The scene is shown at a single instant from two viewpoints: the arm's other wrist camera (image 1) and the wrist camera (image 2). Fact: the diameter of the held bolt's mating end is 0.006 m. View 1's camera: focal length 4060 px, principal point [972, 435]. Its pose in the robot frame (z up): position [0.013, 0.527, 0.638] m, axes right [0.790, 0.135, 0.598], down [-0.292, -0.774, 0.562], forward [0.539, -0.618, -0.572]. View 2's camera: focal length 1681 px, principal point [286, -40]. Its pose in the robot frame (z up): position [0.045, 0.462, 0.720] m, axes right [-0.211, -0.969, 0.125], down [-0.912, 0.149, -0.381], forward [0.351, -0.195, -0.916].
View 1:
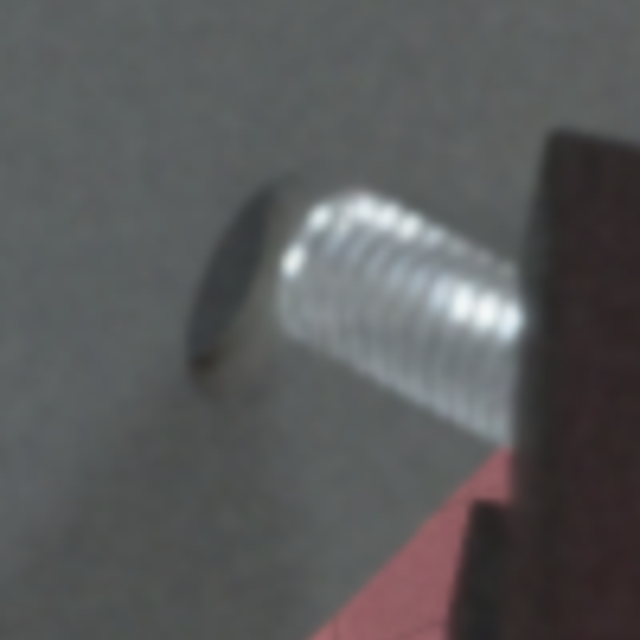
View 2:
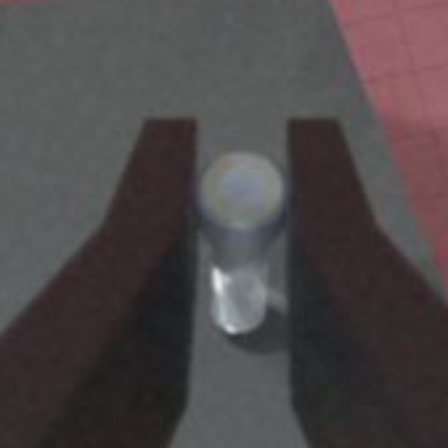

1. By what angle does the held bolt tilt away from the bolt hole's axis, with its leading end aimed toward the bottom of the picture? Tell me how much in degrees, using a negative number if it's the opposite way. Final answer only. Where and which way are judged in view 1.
-4

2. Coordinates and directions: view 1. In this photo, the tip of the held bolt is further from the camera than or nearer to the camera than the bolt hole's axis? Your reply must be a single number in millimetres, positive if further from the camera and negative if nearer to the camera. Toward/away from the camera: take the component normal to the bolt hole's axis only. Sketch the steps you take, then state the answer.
View 1: leading end at [326, 261], bolt hole at [255, 288]
View 2: leading end at [238, 309], bolt hole at [261, 321]
Let g be the gap along the axis, d the offset away from view 1's camera, and s the offset downward in view 1
s ≈ -1.9 mm
In view 1 it looks 2.0 mm out along the axis: 0.91 g + 0.43 d = 2.0
In view 2 it looks -2.5 mm across the axis (right is positive): 0.46 d + 0.89 s = -2.5
Solving: g = 3.0 mm, d = -1.8 mm
So: -1.8

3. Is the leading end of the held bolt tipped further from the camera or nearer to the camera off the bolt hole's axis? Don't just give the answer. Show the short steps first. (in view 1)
Leading end at [326, 261]
10 mm back along its center line: [544, 375]
If it were straight, that would be at [564, 360]
The difference has a component of 10.2 px nearer to the camera
At about 10.05 px/mm, that's 10.2 / 10.05 = 1.0 mm
Its rear end leans asin(1.0 / 10) = 6° that way, so its leading end points further from the camera
So: Further
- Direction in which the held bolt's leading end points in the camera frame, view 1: [-0.83, -0.42, 0.36]
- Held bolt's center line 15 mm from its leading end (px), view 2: [240, 234]
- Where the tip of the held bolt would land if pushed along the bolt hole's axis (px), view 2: [238, 326]
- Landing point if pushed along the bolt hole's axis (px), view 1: [256, 232]
